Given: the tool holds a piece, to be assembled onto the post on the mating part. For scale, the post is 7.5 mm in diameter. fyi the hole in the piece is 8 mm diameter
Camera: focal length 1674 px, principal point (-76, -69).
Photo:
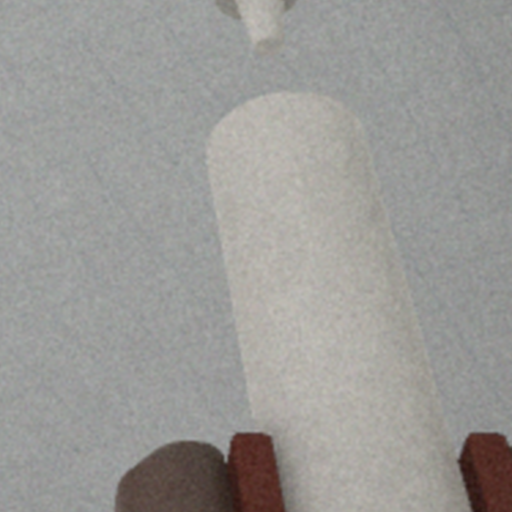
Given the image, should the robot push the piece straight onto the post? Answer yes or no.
No. Tilt the piece's back end 5.6° away from the camera, pivoting on its leading end. Move the piece 1.9 mm toward the camera. Then slide it straight on.
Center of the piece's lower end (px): (284, 144)
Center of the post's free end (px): (269, 46)
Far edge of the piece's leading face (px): (295, 195)
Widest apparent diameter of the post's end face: 30 px
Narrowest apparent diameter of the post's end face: 19 px
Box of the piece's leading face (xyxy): [206, 88, 363, 197]
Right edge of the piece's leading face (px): (363, 129)
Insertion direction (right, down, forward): [-0.01, -0.70, 0.71]
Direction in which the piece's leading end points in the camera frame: [0.00, -0.63, 0.78]
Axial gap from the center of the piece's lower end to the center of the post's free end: 7.8 mm
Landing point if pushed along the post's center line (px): (267, 63)
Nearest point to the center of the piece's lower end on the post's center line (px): (286, 127)
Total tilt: 5.6°
